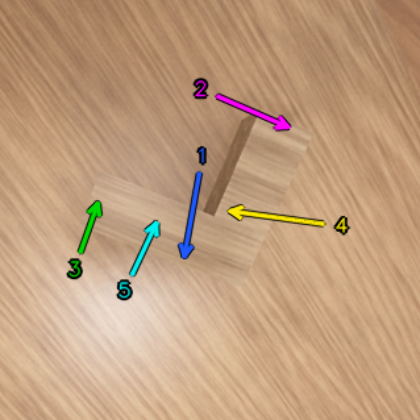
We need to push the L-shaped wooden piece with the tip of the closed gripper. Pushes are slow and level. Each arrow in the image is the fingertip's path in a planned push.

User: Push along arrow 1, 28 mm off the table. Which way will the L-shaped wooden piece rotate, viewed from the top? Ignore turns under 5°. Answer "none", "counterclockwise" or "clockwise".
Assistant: counterclockwise
